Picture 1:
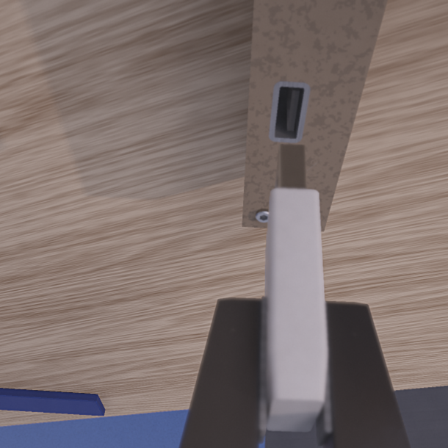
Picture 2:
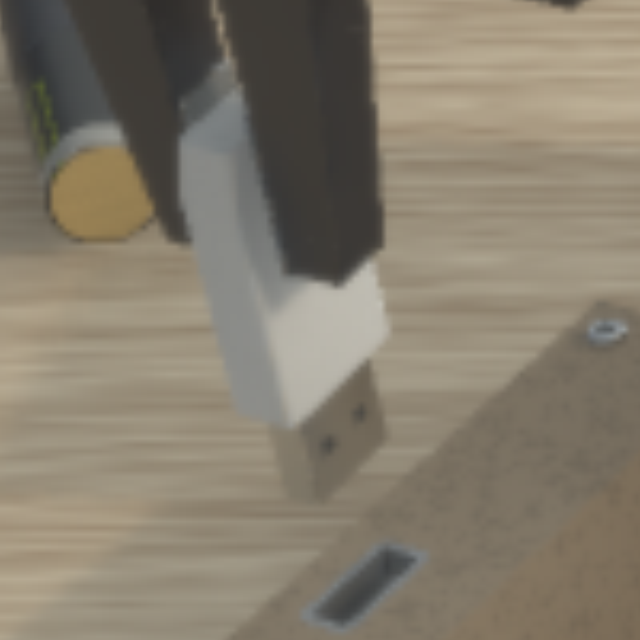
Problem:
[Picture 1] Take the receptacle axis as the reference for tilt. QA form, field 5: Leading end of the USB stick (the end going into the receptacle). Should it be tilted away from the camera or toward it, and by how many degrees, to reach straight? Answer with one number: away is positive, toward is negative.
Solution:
2°
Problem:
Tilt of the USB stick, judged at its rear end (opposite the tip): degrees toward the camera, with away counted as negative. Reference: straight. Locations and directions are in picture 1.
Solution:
-2°
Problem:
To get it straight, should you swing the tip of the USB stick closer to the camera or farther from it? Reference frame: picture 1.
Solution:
farther
